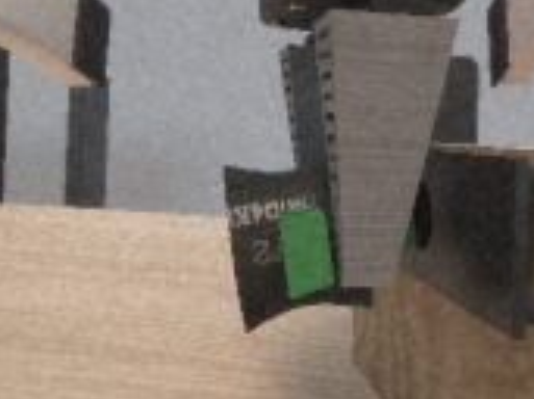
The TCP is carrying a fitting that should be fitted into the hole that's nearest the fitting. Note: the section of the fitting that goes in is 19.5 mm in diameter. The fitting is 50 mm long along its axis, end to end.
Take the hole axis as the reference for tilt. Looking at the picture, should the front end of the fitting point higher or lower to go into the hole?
lower
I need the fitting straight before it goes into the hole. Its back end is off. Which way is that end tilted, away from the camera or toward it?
Away from the camera.
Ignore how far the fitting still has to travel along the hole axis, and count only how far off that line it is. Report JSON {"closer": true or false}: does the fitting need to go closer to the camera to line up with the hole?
{"closer": false}
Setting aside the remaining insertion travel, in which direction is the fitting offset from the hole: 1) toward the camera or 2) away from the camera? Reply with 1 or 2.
1
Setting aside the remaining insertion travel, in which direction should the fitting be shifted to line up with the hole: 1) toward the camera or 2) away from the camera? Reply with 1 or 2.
2
